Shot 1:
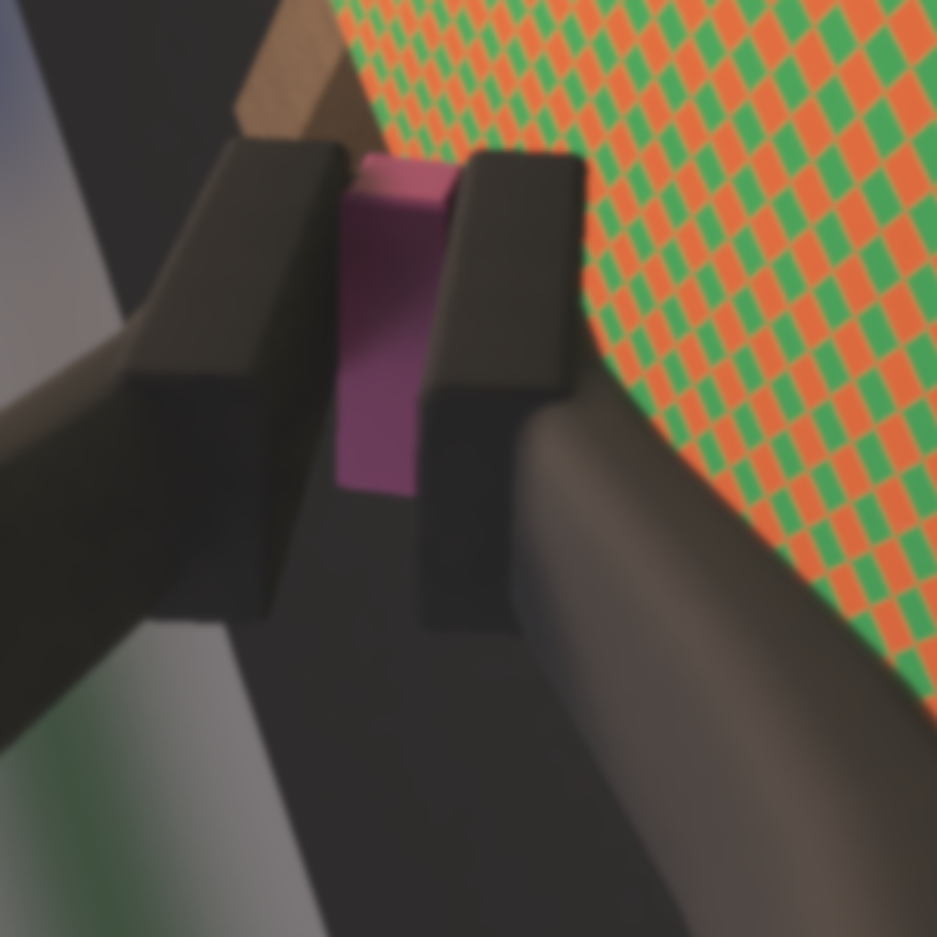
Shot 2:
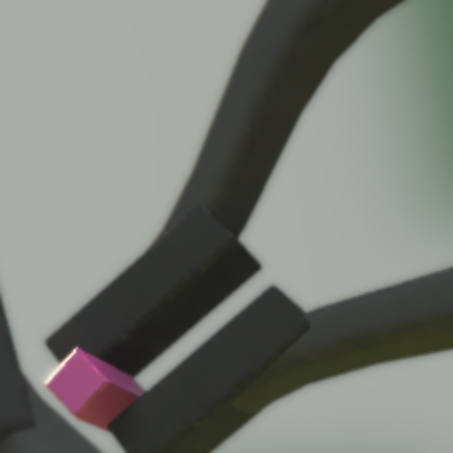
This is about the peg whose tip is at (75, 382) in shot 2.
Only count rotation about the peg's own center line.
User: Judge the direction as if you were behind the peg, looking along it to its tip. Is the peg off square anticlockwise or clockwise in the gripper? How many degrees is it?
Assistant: 7 degrees clockwise
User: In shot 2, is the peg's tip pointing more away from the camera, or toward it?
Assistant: toward
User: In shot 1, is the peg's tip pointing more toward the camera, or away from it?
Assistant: away
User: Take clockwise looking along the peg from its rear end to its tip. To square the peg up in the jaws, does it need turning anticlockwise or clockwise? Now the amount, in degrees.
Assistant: 7 degrees anticlockwise
